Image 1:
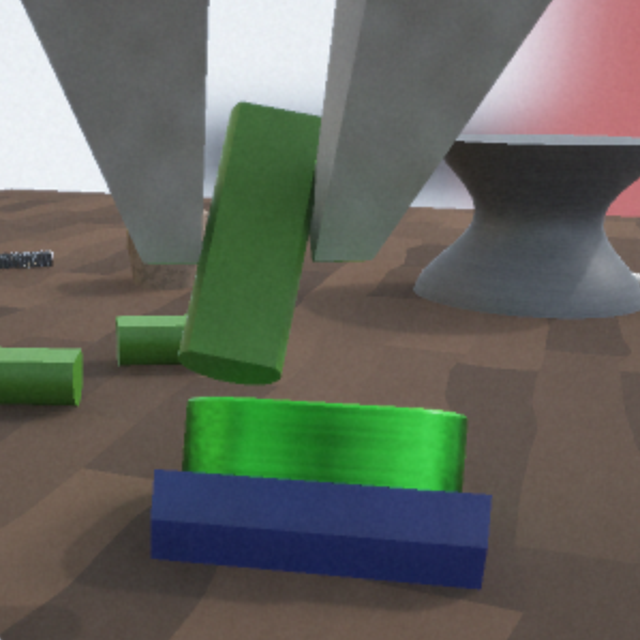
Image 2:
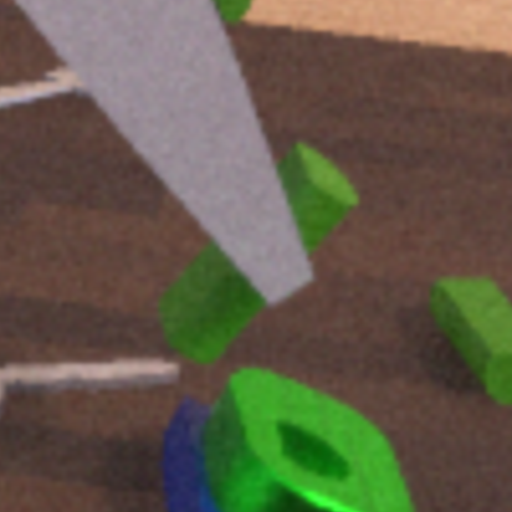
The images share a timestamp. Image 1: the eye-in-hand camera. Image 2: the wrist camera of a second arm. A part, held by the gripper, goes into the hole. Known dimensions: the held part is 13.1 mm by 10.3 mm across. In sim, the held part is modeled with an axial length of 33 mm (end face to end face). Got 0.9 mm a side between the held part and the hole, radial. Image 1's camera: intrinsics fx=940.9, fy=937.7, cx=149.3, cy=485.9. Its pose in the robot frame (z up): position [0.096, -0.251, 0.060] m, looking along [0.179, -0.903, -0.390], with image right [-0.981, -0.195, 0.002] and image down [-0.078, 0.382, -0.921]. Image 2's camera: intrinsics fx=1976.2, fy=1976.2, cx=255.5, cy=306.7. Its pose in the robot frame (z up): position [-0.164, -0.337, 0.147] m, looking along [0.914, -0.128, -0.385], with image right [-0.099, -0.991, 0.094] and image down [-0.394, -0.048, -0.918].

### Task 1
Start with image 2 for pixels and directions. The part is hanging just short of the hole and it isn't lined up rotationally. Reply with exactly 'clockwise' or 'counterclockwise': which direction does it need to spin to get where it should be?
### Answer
clockwise

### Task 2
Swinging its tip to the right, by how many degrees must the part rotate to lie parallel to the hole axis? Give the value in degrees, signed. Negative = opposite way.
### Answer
12

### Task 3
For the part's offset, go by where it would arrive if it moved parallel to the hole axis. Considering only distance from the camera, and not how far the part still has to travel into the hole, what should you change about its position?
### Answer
Move it closer to the camera

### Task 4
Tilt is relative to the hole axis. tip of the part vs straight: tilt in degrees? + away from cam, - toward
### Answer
+2°

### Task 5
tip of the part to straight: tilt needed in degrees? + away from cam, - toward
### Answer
-2°

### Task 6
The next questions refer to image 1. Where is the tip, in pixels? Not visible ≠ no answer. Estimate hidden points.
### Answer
(229, 367)

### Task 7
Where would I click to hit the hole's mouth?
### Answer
(357, 410)

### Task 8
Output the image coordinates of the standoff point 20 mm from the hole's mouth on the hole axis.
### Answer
(369, 271)

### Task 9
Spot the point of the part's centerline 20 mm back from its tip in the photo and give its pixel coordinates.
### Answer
(259, 219)

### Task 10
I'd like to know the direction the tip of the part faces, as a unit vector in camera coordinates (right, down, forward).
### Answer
[-0.21, 0.97, -0.15]

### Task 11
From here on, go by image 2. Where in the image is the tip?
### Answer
(181, 332)

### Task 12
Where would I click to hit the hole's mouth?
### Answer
(306, 449)

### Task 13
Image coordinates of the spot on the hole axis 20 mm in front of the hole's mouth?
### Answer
(372, 336)

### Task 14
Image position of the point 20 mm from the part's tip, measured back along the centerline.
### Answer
(264, 238)

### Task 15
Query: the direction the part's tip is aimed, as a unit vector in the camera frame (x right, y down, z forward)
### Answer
[-0.63, 0.70, 0.34]

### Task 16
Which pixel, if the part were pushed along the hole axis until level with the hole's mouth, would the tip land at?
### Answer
(172, 347)

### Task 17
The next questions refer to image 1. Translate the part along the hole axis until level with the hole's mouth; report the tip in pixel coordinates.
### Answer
(227, 389)

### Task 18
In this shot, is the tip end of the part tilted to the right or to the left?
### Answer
It's tilted to the left.

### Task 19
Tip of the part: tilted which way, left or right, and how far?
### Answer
6° to the left
